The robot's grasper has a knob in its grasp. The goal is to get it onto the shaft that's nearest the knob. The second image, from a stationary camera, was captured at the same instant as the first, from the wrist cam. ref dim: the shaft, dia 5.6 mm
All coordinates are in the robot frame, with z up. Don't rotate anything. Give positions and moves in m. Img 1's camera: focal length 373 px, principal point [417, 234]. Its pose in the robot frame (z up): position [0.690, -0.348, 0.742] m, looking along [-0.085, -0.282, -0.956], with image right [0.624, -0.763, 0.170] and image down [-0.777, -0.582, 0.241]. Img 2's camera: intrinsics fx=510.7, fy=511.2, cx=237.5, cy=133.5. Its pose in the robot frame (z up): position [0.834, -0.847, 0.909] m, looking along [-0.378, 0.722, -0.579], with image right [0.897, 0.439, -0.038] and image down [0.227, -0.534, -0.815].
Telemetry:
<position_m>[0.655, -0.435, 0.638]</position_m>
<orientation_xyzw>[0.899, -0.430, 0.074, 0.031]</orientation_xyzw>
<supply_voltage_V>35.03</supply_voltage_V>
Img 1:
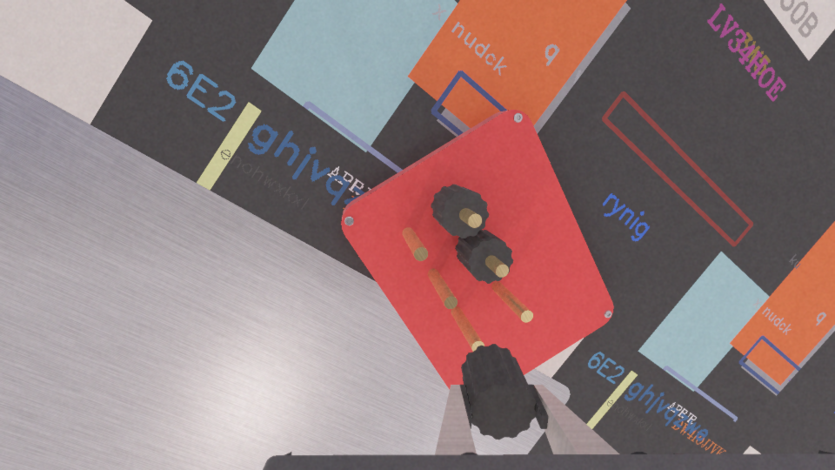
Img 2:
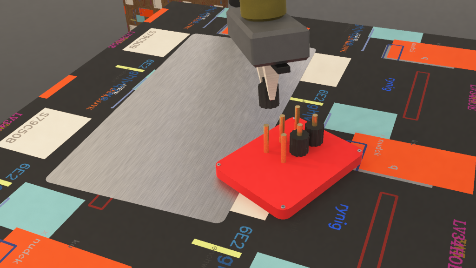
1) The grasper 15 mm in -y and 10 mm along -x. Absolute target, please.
[0.645, -0.450, 0.638]
